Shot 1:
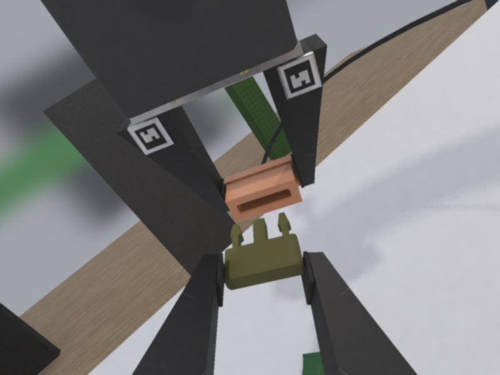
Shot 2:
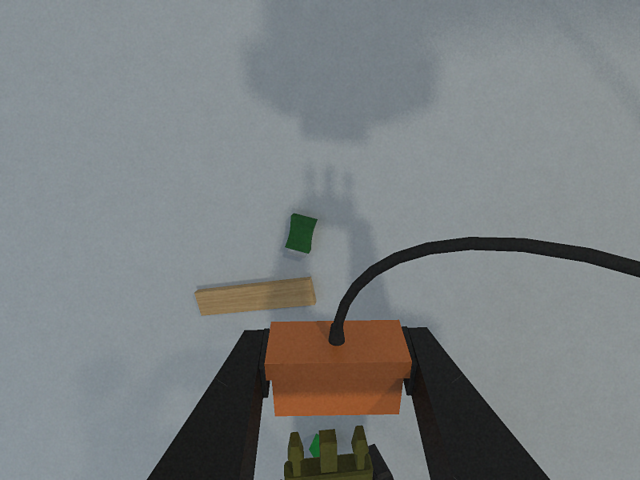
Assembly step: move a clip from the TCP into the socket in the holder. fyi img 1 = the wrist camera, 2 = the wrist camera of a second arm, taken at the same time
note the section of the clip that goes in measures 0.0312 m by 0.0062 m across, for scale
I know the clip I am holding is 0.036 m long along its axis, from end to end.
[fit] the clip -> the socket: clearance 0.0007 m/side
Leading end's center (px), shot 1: (259, 222)
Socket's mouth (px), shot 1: (264, 201)
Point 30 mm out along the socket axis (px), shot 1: (267, 237)
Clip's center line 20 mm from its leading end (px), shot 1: (261, 249)
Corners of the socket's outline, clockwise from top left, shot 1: (235, 205), (288, 188), (292, 198), (240, 215)
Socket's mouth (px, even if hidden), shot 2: (335, 395)
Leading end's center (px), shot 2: (327, 436)
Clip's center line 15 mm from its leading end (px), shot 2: (328, 461)
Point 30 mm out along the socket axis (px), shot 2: (335, 449)
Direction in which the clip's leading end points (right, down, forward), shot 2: [-0.02, -0.89, -0.46]
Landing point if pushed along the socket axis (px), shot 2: (327, 399)
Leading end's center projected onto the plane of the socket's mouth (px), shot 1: (258, 201)
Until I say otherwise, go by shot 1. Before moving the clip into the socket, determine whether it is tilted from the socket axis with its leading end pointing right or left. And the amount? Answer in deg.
1° left
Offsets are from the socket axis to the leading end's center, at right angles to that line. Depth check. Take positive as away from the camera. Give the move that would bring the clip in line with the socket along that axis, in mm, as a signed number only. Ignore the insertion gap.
+0.9
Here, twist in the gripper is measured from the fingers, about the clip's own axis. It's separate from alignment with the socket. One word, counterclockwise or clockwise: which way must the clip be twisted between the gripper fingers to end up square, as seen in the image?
clockwise
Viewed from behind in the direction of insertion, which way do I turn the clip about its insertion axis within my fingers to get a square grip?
Clockwise
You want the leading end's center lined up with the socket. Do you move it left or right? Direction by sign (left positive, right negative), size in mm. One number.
-3.3
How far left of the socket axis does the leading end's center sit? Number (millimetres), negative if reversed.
3.3
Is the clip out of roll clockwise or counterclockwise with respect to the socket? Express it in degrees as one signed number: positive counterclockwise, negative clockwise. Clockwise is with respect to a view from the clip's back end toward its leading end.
-5
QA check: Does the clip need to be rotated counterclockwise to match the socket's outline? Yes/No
Yes
